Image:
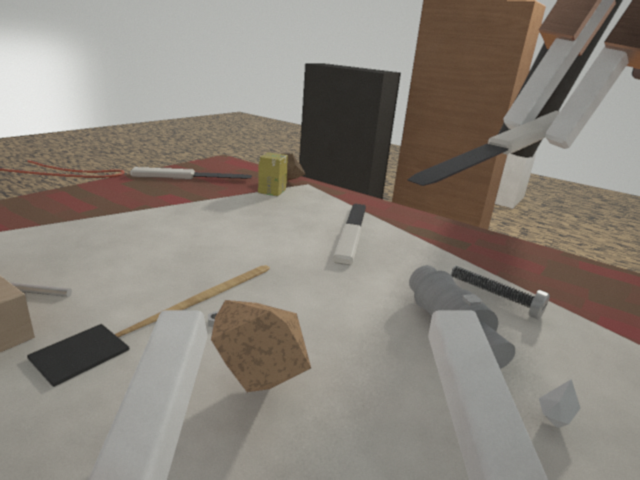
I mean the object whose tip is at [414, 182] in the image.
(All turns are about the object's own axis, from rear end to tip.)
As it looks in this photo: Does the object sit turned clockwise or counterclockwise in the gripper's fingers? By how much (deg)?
counterclockwise, 9.2 deg
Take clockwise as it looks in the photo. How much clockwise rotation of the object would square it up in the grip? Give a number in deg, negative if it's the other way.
9.2
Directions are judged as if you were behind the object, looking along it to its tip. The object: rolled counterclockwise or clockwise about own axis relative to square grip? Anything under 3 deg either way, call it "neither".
clockwise
